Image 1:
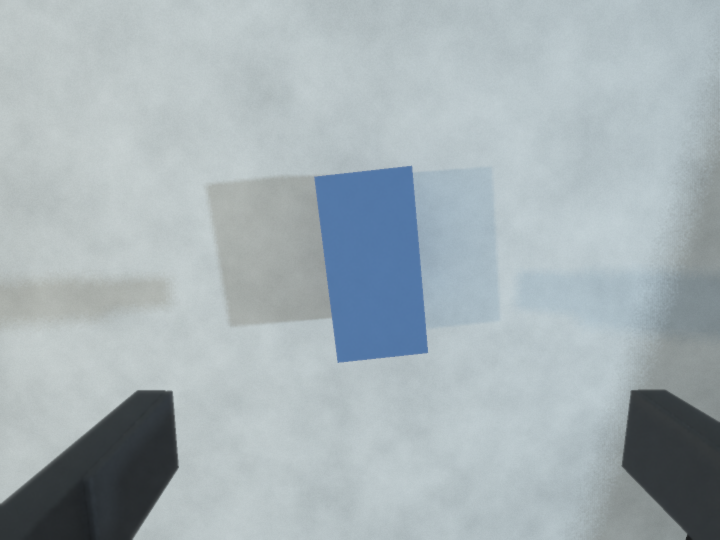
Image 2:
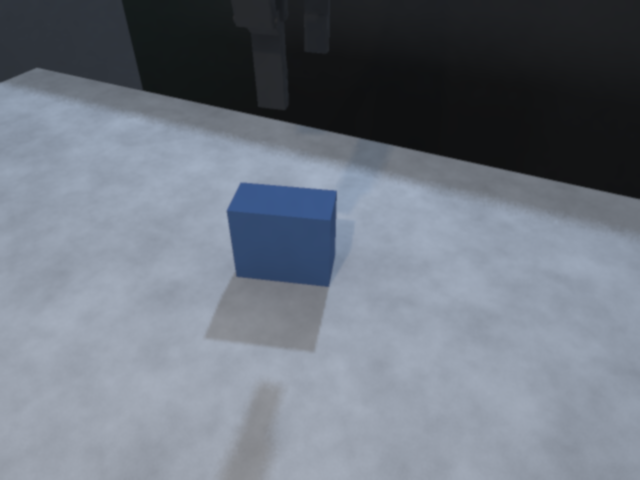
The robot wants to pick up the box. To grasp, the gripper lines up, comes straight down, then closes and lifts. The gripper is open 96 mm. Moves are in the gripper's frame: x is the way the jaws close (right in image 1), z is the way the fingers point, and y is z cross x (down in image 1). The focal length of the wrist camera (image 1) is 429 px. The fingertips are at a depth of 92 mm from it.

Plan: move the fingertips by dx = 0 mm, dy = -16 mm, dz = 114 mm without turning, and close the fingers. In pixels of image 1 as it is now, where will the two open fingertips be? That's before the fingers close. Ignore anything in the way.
(273, 266) and (478, 266)

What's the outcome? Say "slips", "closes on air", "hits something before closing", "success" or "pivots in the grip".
success

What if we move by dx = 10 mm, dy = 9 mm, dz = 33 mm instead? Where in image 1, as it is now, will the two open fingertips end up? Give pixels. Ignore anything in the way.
(259, 394) and (585, 394)
